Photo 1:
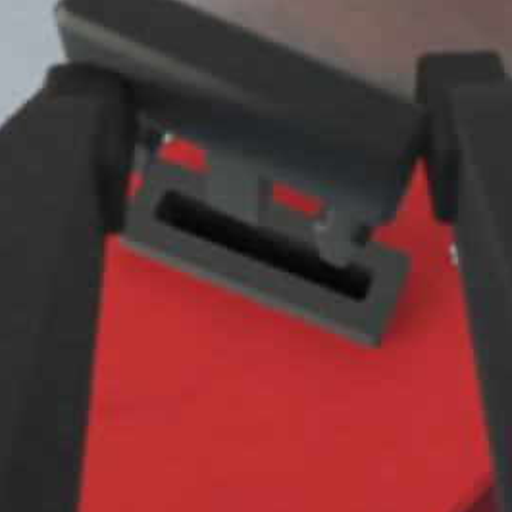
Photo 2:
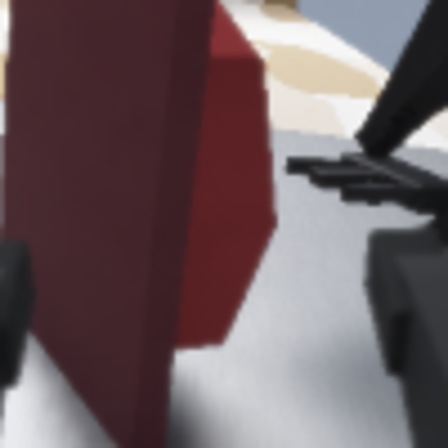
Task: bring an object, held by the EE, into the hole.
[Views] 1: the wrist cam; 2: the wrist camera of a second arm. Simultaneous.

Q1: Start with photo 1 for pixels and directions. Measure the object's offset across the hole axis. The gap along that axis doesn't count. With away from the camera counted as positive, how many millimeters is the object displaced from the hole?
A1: -5 mm
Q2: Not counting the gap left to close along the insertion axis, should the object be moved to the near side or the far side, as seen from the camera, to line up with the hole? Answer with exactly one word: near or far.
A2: far
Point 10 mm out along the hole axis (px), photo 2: [236, 204]
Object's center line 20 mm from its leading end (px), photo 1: [240, 123]
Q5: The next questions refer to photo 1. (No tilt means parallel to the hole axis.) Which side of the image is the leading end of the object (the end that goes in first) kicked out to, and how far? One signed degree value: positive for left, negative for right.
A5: 2°
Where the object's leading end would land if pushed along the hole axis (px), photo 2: [200, 182]
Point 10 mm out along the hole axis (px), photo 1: [261, 220]
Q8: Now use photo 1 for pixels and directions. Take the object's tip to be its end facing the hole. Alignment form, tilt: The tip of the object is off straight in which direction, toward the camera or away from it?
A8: The tip is off straight by 2° toward the camera.
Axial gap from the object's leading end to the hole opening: 30 mm
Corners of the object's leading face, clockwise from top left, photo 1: [139, 138], [359, 237], [344, 269], [121, 167]
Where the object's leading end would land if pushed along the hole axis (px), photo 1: [248, 280]
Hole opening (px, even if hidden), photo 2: [197, 206]
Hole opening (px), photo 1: [263, 244]
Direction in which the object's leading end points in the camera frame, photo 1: [-0.05, 0.42, 0.90]
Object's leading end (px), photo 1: [239, 202]
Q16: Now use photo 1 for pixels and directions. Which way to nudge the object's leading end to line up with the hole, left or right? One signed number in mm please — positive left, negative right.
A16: -2
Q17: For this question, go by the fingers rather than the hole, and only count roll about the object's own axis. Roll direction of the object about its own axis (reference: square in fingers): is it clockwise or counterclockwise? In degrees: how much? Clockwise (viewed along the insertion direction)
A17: 27 degrees clockwise
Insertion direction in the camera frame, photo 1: [-0.01, 0.39, 0.92]
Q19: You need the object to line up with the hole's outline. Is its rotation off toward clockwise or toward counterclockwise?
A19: It's off toward clockwise.
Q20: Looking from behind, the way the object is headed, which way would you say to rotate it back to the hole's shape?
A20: Counterclockwise.
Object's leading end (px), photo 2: [316, 178]
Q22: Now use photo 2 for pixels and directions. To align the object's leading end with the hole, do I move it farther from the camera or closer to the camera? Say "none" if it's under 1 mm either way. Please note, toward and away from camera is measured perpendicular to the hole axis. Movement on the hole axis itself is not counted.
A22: Farther
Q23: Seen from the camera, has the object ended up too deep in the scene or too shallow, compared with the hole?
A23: Too shallow
